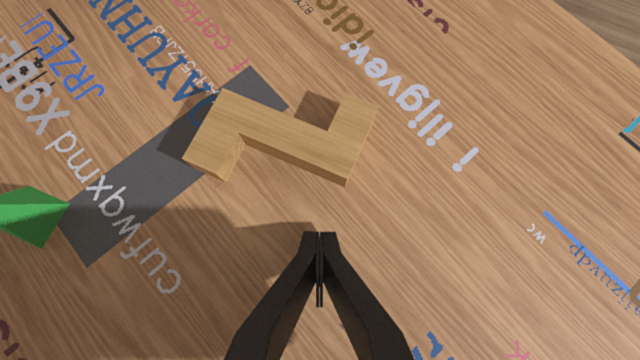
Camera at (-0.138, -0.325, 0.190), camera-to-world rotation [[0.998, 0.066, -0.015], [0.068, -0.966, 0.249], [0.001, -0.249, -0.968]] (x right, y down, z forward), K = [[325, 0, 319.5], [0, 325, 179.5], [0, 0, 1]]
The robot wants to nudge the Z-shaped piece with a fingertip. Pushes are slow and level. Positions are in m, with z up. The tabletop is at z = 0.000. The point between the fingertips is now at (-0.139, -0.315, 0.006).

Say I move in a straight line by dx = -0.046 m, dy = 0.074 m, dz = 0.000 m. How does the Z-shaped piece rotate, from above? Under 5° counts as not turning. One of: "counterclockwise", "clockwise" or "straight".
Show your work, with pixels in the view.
The push goes from (319, 246) to (252, 119).
In the view, it goes mostly up.
The center of mass is at (284, 138).
The push's line passes left of the center of mass.
Pushing up, left of the center of mass, turns it clockwise.
Answer: clockwise

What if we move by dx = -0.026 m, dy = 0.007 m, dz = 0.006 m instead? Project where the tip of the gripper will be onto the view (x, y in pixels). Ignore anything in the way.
(272, 229)
